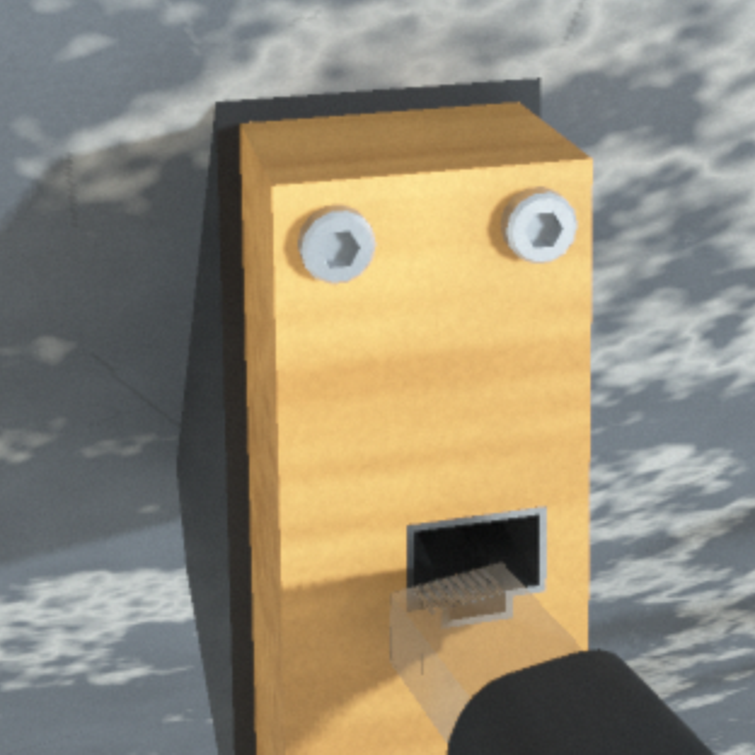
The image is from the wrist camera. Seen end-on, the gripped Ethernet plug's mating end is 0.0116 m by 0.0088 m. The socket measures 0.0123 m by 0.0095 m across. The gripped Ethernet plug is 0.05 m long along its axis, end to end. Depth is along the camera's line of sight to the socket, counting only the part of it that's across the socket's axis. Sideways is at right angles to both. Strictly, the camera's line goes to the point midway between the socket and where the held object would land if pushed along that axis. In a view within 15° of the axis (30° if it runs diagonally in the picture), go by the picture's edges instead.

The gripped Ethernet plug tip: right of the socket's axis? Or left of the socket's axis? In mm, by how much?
Left, 4.7 mm

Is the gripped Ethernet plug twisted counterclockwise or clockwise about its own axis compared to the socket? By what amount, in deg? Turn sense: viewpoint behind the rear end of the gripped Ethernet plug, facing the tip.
Clockwise, 1.4 degrees

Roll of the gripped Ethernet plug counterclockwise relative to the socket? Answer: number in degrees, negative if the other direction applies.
-1.4

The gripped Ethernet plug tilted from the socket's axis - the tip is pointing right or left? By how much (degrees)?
Left, 11.2 degrees

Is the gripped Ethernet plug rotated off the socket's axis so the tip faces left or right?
Left

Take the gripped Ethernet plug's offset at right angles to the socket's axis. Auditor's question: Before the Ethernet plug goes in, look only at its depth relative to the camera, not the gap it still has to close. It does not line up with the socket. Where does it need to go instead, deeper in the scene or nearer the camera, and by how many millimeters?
Nearer the camera, 0.9 mm
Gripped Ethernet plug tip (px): [445, 609]
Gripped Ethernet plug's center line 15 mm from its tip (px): [539, 725]
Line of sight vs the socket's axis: 39.4 degrees
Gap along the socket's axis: 2.5 mm
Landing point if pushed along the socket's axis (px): [437, 591]
